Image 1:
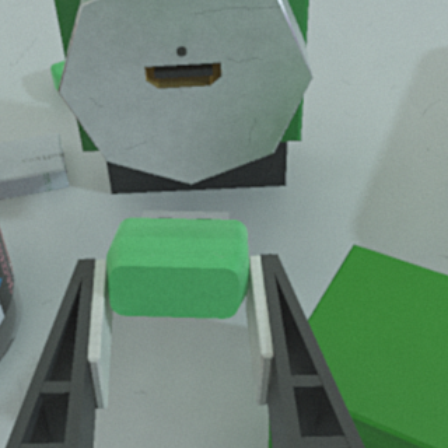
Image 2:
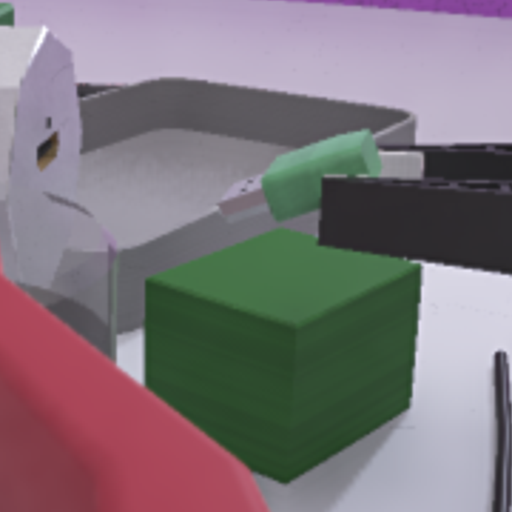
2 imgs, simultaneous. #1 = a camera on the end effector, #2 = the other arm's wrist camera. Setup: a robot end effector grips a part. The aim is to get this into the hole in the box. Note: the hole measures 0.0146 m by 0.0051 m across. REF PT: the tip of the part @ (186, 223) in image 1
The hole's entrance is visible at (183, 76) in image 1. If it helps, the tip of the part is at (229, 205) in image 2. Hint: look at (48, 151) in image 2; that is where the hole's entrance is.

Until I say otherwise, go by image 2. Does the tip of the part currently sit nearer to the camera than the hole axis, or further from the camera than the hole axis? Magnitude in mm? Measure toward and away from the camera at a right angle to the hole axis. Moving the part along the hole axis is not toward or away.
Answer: Further, 2 mm
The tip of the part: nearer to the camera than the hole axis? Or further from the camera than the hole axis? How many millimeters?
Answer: Further, 2 mm
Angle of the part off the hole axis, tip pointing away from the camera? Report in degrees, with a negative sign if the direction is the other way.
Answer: 9
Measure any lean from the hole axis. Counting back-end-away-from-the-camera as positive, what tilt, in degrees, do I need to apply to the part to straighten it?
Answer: 9 degrees
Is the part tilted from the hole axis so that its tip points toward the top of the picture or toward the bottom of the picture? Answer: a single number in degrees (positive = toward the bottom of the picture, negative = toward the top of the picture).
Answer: 21
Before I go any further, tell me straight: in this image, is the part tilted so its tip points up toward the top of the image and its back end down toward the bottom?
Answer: No
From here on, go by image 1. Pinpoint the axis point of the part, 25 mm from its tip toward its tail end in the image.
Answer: (174, 286)
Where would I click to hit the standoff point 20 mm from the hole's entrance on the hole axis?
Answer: (183, 137)
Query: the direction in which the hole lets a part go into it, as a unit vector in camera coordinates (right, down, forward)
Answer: [0.01, -0.68, 0.73]
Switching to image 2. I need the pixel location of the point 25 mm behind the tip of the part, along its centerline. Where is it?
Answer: (360, 160)
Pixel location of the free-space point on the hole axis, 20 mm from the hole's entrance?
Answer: (156, 157)
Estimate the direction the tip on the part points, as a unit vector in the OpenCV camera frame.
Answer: [-0.85, 0.33, 0.42]
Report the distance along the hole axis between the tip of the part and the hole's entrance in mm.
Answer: 33 mm
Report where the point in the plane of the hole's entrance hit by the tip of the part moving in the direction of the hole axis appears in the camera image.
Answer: (48, 193)
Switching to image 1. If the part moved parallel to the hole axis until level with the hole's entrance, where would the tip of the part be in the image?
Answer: (185, 111)
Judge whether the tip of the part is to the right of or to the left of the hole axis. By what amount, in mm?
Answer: 0 mm
